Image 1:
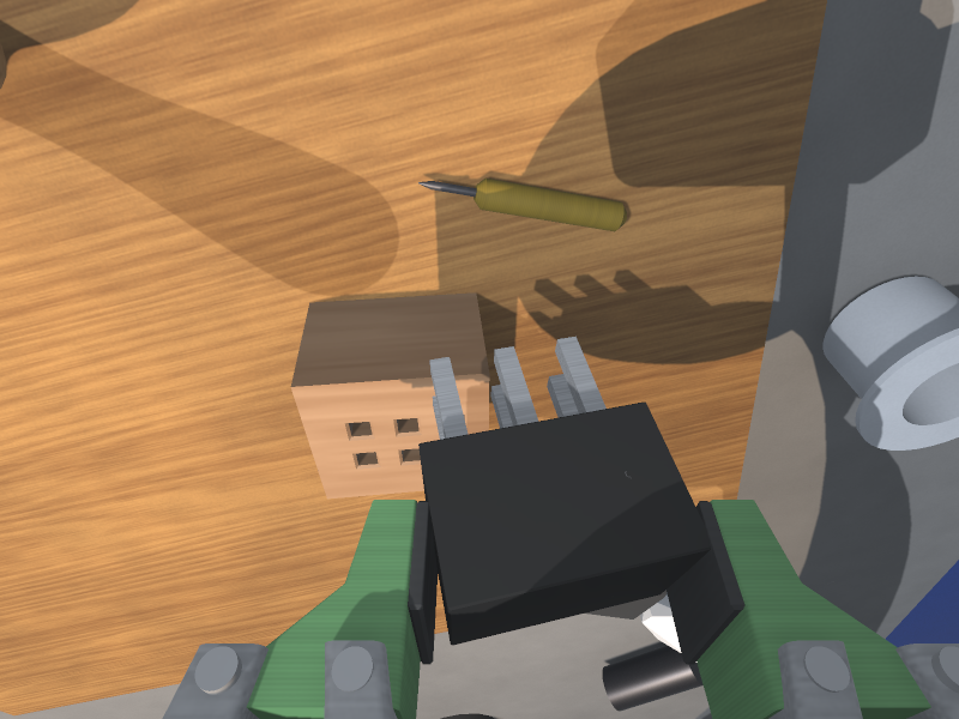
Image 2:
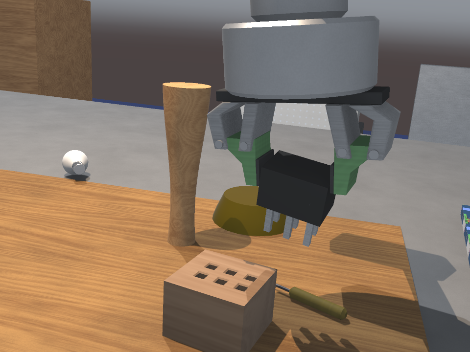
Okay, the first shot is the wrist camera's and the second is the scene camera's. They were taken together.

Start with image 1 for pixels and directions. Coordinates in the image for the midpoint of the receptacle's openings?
(410, 442)
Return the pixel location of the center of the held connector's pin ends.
(501, 372)
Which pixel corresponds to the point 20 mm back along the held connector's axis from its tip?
(529, 464)
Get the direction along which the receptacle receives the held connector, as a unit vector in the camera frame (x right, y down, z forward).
[-0.10, -0.66, 0.74]
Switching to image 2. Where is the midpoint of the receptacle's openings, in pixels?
(226, 276)
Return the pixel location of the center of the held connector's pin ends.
(290, 231)
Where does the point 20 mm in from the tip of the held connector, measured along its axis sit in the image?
(295, 203)
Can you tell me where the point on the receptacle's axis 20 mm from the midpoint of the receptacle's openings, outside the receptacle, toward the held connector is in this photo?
(228, 242)
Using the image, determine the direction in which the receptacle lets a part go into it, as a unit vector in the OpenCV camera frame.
[-0.06, 0.96, 0.28]
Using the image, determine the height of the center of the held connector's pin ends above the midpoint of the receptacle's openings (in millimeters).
17
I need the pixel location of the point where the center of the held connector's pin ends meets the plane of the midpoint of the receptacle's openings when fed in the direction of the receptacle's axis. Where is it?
(287, 258)
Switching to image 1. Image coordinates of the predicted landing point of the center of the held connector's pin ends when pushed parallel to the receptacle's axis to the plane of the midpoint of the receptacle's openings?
(491, 318)
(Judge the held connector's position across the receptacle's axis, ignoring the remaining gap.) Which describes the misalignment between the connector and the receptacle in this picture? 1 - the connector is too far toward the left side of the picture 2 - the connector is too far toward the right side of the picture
2
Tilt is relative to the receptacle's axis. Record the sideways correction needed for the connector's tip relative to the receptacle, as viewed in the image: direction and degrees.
Right, 7°
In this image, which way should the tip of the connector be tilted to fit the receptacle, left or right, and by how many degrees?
Right, 7 degrees
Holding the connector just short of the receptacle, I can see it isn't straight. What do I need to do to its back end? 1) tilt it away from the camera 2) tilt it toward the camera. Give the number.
2
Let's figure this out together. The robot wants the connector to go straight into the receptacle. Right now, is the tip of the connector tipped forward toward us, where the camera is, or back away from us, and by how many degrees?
Forward toward us, 12 degrees.
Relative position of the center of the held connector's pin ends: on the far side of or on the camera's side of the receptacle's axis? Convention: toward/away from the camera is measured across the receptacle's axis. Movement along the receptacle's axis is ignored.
Camera's side
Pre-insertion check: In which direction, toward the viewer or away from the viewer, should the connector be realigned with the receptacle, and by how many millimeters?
Away from the viewer, 39 mm
